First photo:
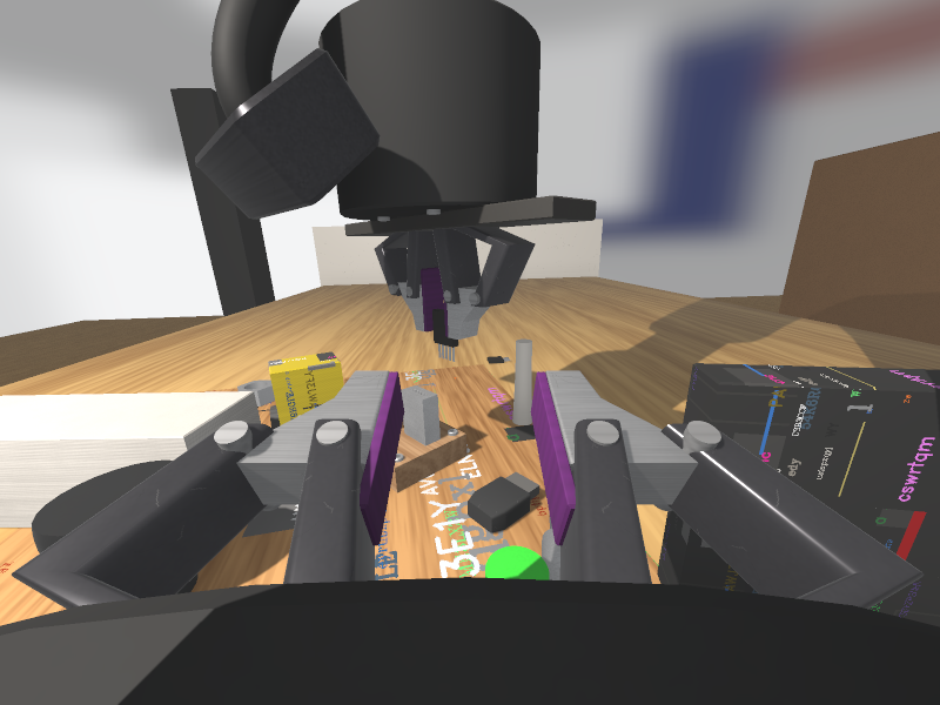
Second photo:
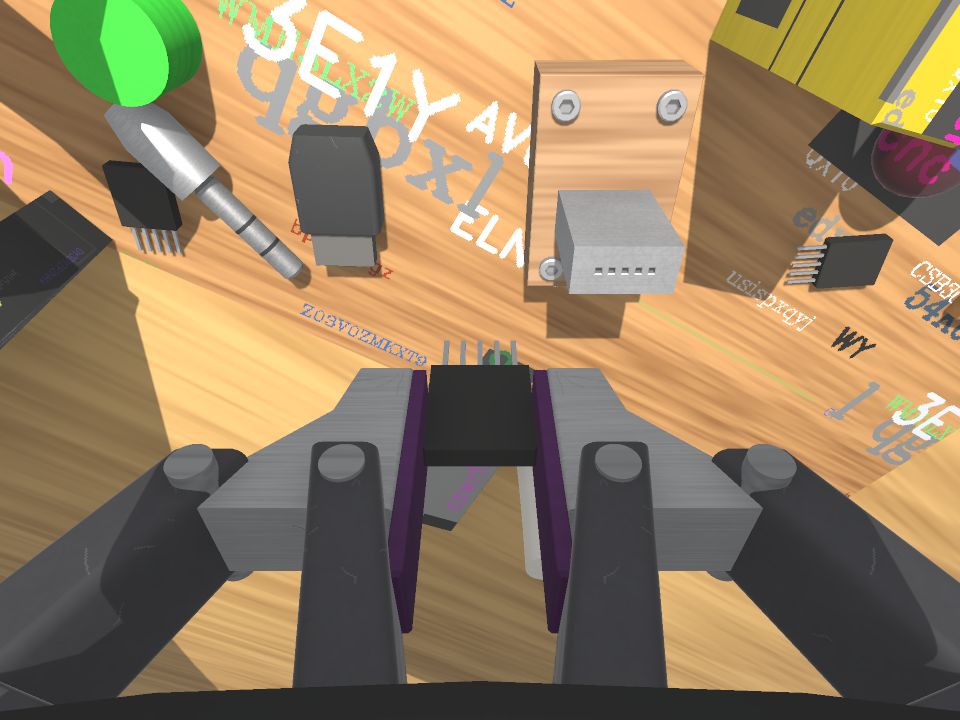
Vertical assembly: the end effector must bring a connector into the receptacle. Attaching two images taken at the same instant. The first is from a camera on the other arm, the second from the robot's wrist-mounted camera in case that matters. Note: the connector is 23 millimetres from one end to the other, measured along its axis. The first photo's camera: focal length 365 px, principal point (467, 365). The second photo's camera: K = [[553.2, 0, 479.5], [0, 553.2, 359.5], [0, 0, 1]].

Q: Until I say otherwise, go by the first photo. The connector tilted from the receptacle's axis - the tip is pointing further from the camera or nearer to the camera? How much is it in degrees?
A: 0.0°

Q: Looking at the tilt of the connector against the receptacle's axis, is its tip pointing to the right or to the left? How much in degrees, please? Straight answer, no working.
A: 0.0°

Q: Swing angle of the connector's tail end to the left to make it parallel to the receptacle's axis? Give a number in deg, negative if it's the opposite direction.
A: 0.0

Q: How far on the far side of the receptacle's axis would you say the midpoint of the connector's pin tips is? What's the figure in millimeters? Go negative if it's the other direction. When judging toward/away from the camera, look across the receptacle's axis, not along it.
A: -23

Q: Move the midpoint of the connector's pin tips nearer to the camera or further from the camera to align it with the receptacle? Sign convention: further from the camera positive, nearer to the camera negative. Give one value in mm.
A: 23

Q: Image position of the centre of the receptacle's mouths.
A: (418, 392)

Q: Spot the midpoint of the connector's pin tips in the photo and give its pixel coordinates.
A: (446, 359)

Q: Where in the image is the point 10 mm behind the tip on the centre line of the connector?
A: (445, 338)

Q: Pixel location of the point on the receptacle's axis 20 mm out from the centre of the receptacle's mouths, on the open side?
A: (416, 357)

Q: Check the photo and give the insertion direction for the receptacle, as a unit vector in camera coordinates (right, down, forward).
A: [0.03, 0.95, 0.31]

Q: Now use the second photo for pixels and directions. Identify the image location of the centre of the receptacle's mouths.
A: (625, 271)

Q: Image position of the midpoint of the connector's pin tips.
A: (479, 342)

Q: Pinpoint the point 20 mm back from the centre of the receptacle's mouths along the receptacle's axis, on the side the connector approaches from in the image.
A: (650, 332)

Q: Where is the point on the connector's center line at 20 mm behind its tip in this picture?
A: (479, 438)

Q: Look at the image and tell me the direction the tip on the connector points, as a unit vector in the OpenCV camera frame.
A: [0.00, -0.63, 0.78]

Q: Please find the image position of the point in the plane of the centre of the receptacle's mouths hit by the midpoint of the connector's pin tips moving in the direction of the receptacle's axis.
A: (479, 263)

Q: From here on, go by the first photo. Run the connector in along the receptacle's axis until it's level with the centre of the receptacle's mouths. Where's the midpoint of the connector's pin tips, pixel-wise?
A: (449, 407)
